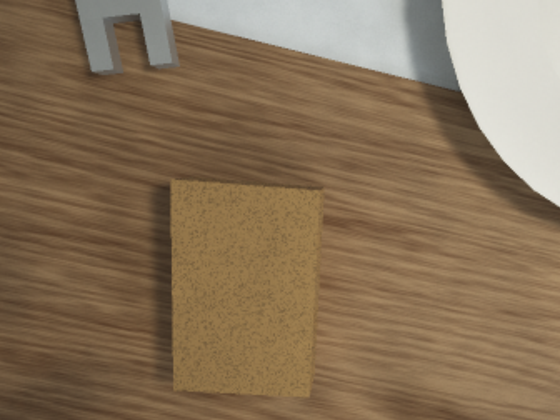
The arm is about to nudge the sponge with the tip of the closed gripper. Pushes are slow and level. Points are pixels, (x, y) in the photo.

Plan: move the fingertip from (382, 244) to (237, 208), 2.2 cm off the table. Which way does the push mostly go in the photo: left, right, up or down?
left

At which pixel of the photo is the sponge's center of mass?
(250, 286)

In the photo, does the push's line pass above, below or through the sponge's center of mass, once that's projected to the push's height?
Above it

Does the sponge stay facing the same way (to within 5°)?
No
